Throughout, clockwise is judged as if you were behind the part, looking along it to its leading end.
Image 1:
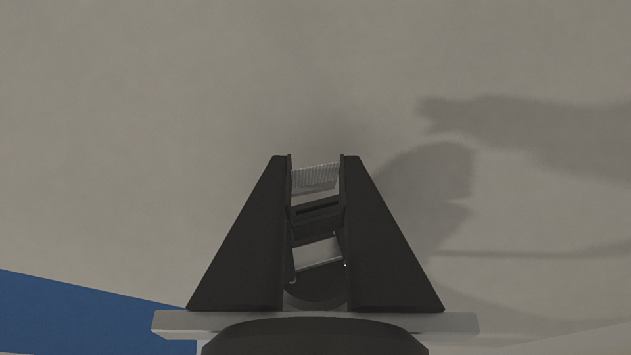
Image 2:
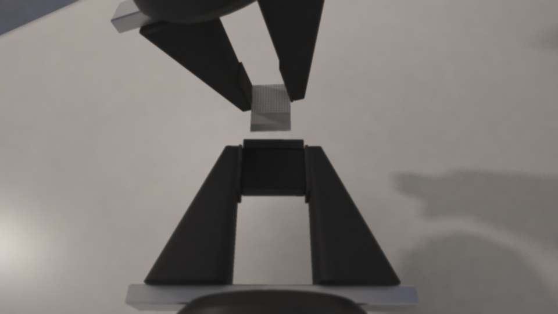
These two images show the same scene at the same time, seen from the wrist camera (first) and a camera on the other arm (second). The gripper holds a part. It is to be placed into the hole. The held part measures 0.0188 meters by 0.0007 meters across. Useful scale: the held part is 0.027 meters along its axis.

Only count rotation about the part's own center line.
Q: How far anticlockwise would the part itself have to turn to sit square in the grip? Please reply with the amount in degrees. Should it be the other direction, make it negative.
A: -13
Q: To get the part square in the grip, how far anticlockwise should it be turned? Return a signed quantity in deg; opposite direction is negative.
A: -13
